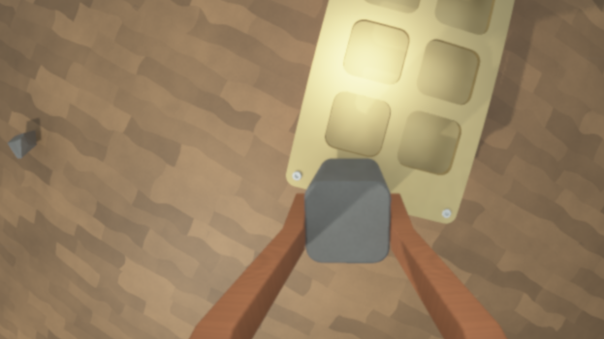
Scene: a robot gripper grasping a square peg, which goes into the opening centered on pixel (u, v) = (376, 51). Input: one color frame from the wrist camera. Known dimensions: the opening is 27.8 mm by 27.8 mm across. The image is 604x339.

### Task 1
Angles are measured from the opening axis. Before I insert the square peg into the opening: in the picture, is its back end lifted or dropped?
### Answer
Lifted
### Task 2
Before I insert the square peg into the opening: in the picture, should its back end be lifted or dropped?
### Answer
Dropped
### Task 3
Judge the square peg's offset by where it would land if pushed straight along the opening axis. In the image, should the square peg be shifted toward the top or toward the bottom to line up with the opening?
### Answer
Toward the top
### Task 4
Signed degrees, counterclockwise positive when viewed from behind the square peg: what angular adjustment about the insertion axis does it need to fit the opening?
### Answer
-14
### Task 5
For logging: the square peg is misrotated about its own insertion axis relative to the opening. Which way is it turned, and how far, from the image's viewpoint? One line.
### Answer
counterclockwise 14 degrees
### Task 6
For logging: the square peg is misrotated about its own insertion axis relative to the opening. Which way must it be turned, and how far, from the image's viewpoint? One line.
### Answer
clockwise 14 degrees
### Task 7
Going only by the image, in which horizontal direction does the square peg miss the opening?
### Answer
Leftward
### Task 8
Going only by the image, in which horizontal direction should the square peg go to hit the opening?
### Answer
Rightward
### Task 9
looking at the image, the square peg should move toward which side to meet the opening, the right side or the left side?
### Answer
the right side
